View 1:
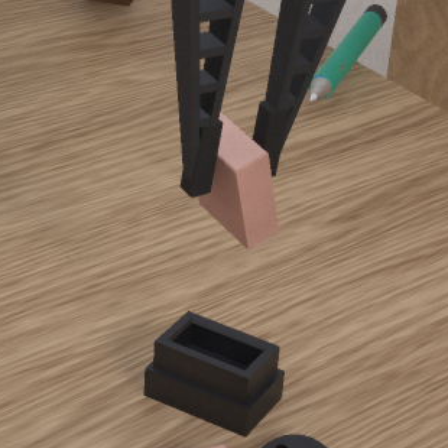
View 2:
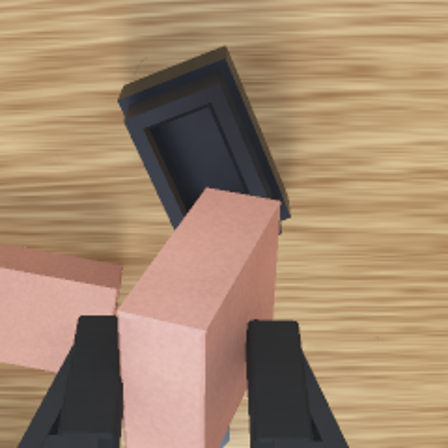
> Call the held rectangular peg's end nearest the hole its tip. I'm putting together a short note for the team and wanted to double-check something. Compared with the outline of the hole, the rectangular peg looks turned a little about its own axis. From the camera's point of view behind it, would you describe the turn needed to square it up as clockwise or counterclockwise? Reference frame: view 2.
Counterclockwise
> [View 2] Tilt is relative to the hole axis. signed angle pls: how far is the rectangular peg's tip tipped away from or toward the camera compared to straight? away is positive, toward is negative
-7°
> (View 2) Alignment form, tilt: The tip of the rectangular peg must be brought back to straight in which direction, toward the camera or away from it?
The tip must be brought back 7° away from the camera.
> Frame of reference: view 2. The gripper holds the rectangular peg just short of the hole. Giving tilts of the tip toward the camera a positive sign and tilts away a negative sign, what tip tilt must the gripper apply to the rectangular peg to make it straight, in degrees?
-7°
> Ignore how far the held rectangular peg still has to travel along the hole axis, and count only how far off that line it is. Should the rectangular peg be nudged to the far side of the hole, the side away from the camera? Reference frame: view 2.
Yes
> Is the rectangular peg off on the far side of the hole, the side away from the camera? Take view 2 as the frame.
No
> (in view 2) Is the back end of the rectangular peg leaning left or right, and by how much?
Left, 17°
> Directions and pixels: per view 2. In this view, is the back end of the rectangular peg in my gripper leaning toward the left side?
Yes
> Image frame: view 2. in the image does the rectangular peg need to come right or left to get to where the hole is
left
